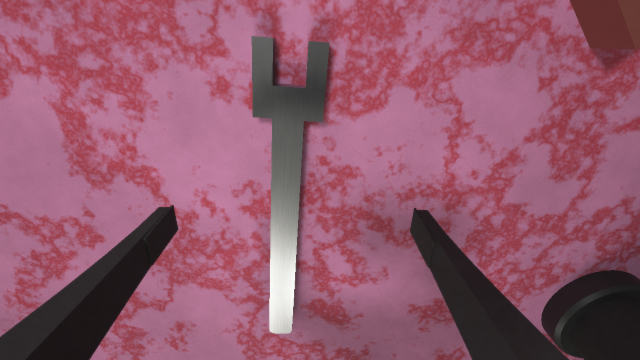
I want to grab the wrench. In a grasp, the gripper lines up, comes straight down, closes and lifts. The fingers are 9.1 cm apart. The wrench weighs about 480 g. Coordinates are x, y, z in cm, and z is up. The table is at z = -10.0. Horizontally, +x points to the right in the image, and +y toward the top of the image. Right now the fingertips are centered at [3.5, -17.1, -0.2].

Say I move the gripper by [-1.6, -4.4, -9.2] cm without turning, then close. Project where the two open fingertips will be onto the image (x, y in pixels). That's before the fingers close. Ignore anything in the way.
[218, 201] and [344, 202]

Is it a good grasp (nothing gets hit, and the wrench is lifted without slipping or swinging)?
Yes.
